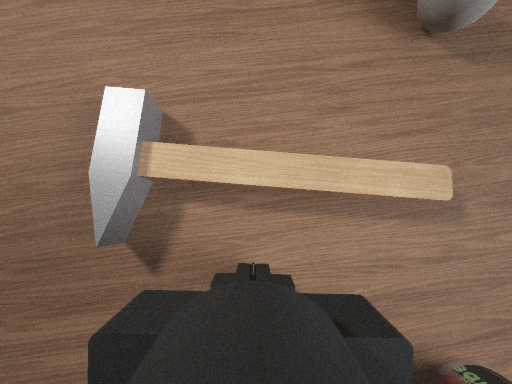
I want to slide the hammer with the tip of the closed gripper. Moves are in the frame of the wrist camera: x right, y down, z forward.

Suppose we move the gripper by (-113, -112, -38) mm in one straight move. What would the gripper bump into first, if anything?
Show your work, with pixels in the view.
Path of the gripper's tip: (253, 275) to (51, 105)
Height above the table: 10 mm to 62 mm
Nothing is in the way.
Answer: Nothing

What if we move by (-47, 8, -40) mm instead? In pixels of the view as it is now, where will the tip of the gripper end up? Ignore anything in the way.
(166, 319)

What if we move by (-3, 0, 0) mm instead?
(249, 275)

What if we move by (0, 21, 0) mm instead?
(253, 302)

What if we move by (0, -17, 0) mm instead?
(253, 252)
